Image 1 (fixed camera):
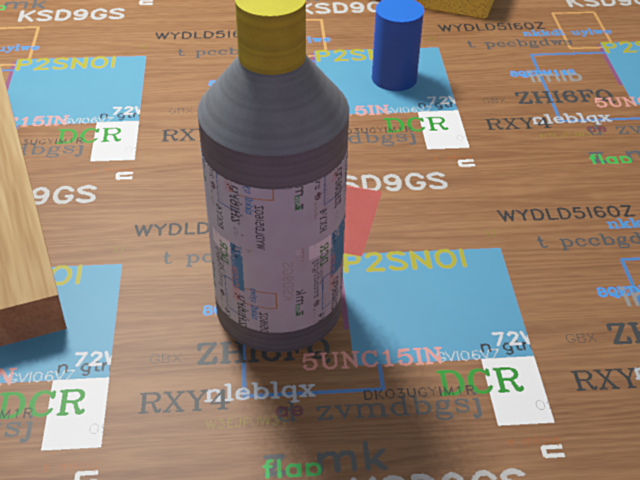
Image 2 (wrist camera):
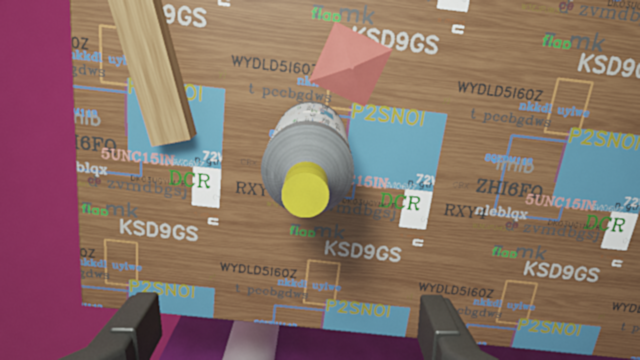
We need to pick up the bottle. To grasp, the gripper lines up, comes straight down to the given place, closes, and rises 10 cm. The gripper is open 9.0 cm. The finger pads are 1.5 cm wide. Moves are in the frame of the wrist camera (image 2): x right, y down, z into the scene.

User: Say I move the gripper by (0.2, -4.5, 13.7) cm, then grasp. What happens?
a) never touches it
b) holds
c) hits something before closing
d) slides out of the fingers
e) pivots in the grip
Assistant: b

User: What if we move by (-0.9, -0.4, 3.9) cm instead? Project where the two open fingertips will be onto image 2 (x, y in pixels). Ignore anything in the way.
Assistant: (171, 280) and (379, 281)

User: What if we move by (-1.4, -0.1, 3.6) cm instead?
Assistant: (156, 288) and (367, 290)

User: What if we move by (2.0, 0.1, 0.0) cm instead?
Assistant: (218, 317) and (475, 319)
